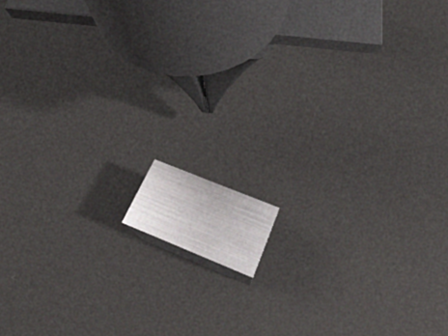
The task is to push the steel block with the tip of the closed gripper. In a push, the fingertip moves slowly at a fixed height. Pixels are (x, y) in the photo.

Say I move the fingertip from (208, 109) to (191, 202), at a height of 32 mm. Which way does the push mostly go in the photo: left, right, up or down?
down

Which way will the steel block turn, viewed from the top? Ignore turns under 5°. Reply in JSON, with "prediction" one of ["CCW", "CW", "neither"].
{"prediction": "CCW"}
